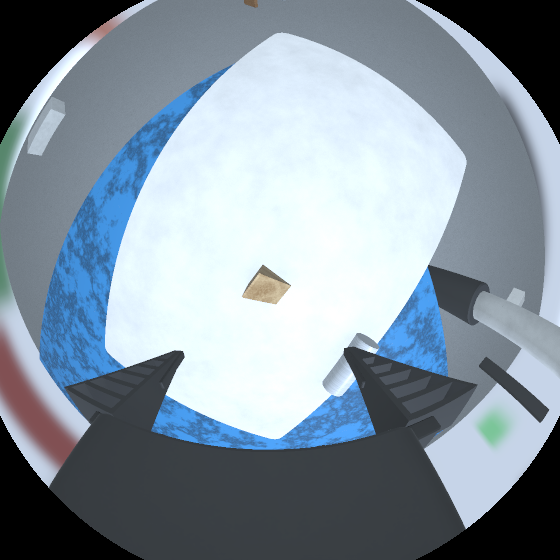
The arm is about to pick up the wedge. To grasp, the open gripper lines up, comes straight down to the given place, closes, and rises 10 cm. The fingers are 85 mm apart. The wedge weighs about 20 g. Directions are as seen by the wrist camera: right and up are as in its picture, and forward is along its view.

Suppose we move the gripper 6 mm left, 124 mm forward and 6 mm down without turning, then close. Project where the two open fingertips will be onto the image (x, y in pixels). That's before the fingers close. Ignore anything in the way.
[229, 319] and [303, 317]

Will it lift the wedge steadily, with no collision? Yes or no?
No

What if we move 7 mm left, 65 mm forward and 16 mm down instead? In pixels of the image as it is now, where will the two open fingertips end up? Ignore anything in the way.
[212, 344] and [310, 342]

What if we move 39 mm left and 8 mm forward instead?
[140, 341] and [269, 347]

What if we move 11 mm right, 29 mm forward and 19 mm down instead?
[220, 365] and [343, 360]

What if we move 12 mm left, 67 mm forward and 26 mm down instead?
[209, 353] and [304, 352]

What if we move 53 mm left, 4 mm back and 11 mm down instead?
[117, 358] and [239, 374]

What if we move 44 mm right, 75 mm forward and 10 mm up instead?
[270, 314] and [362, 308]

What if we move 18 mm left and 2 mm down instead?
[159, 353] and [310, 357]

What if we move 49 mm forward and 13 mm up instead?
[212, 315] and [323, 311]
